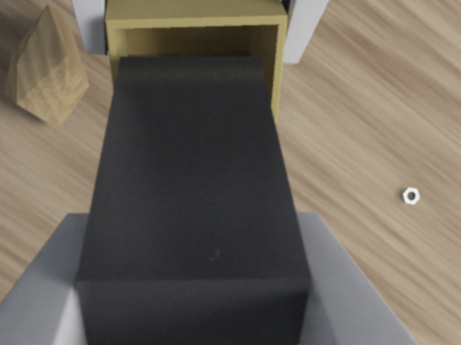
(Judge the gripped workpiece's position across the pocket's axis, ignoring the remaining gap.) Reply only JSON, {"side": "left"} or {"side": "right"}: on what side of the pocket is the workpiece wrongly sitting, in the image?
{"side": "left"}
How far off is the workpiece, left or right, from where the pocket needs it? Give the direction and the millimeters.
2.9 mm left
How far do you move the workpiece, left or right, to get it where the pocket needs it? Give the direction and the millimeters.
2.9 mm right
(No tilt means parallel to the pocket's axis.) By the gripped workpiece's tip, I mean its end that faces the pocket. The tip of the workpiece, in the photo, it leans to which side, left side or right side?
right
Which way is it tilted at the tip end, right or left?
right
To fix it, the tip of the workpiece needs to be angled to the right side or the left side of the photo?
It needs to be angled to the left side.
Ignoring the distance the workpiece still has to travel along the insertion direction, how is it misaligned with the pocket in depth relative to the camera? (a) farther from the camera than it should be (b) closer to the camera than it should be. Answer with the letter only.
a
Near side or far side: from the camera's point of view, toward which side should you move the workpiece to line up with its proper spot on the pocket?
Near side
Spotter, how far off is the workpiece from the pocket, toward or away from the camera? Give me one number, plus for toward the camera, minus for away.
-2.9 mm
